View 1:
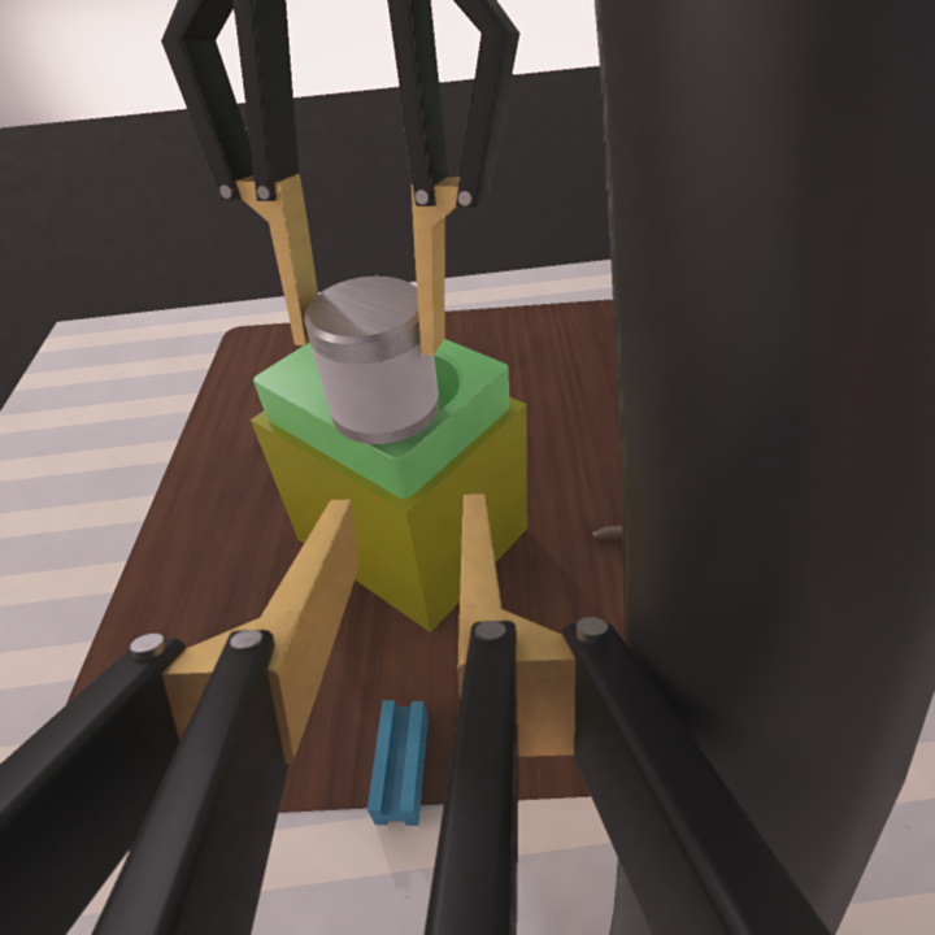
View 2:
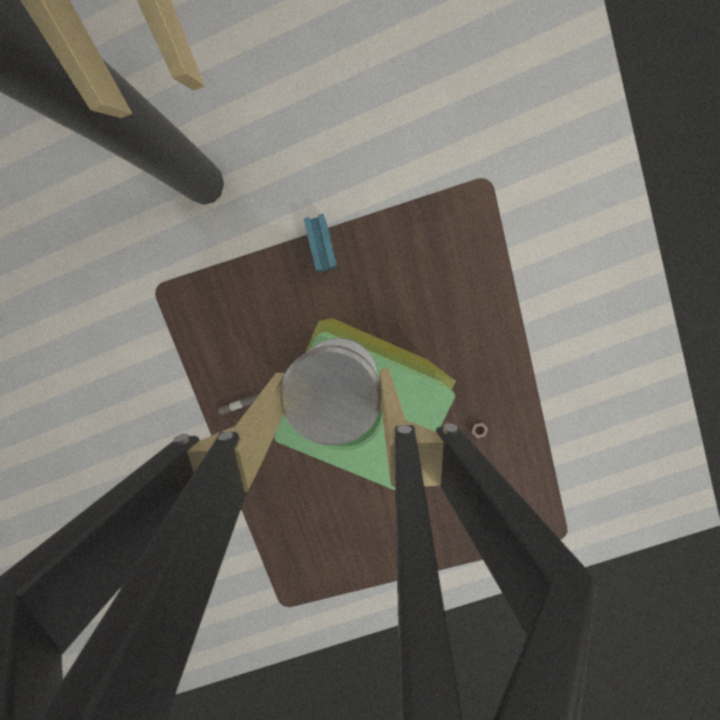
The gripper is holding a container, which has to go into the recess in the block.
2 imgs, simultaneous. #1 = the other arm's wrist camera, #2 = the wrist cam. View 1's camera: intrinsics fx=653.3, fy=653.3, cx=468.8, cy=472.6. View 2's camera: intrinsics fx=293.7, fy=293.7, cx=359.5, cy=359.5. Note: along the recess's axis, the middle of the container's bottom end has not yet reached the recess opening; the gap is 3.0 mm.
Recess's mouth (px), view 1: (403, 381)
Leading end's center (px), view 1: (386, 410)
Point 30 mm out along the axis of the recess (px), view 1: (394, 329)
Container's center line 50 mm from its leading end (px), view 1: (367, 315)
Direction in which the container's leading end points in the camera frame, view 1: [0.07, 0.70, 0.71]
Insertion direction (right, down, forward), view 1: [0.07, 0.70, 0.71]
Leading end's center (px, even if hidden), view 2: (339, 374)
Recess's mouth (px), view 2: (342, 410)
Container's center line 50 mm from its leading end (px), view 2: (331, 395)
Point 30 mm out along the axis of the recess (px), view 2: (338, 427)
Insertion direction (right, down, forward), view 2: [0.01, -0.16, 0.99]
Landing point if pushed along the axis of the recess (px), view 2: (340, 373)
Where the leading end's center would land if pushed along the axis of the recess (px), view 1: (387, 415)
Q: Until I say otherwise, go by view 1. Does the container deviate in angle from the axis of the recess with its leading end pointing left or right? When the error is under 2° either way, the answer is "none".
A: none
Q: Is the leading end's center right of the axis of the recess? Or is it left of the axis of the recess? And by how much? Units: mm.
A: Left, 10 mm
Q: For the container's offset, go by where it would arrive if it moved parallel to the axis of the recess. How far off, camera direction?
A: 24 mm too close to the camera.
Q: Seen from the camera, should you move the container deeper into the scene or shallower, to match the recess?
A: Deeper
